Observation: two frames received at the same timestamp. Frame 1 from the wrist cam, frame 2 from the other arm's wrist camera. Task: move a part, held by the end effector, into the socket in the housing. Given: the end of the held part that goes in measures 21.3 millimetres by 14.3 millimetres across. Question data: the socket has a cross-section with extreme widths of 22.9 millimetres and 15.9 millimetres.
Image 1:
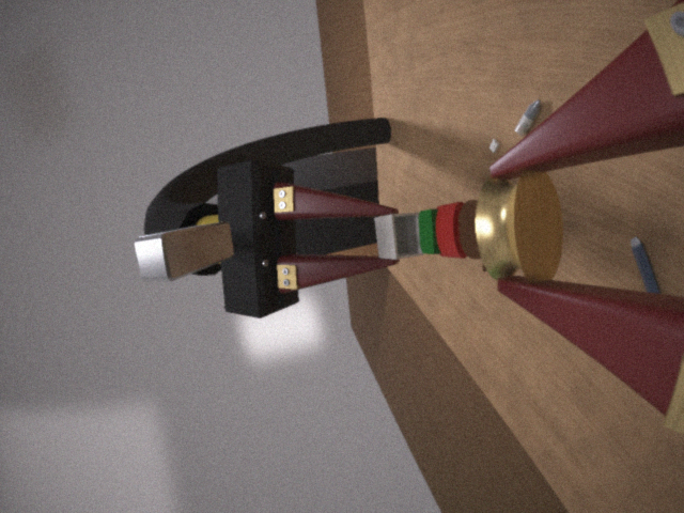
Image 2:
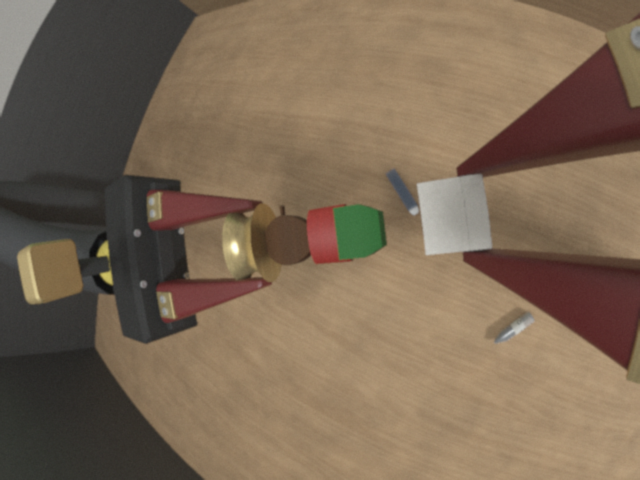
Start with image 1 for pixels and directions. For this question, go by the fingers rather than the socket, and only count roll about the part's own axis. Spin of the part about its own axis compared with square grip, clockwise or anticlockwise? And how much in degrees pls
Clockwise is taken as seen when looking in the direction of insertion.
0°

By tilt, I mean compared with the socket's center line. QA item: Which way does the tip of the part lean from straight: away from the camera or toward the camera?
The tip leans 4° away from the camera.

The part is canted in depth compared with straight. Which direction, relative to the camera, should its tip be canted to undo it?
Toward the camera

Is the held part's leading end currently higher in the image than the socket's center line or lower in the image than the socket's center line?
higher

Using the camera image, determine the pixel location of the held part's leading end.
(427,232)

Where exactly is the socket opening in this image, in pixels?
(408,235)

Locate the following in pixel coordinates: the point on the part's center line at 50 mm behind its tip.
(489,228)

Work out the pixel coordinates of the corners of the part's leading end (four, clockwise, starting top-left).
(418,218), (433,218), (435,245), (419,246)

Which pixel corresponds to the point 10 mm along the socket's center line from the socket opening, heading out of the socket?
(417,234)

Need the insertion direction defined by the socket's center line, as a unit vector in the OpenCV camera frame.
[-0.30, -0.03, 0.95]

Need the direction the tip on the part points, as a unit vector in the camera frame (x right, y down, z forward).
[-0.24, -0.04, 0.97]

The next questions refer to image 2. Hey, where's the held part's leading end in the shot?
(382,228)

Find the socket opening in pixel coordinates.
(425,220)

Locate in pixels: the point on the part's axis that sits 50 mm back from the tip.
(280,241)

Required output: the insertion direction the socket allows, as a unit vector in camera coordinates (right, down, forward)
[0.86, -0.11, -0.50]

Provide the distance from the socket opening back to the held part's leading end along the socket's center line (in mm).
18 mm

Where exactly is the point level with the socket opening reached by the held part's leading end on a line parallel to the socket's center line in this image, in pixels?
(426,222)

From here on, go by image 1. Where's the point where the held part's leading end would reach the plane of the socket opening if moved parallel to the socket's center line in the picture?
(409,233)
